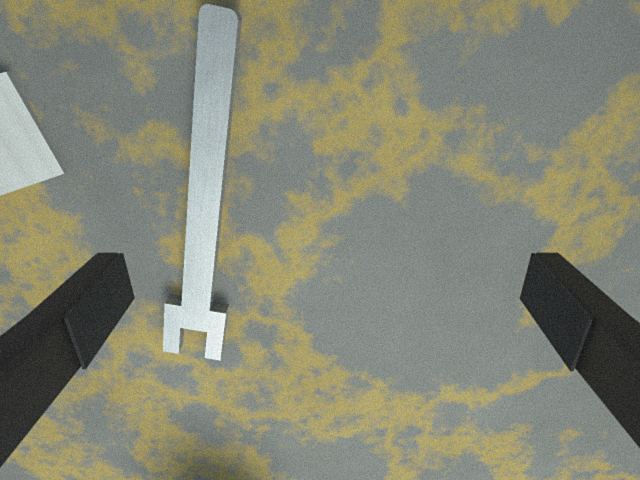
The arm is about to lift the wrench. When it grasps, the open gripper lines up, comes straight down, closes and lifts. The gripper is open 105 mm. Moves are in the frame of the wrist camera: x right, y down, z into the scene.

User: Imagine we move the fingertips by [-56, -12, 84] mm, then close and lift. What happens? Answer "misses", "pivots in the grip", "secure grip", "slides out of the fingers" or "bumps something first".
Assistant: secure grip

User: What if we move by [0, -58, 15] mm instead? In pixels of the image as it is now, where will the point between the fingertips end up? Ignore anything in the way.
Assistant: [325, 79]

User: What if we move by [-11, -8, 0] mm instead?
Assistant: [285, 246]

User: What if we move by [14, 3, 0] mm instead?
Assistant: [378, 287]

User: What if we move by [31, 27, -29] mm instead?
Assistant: [484, 425]
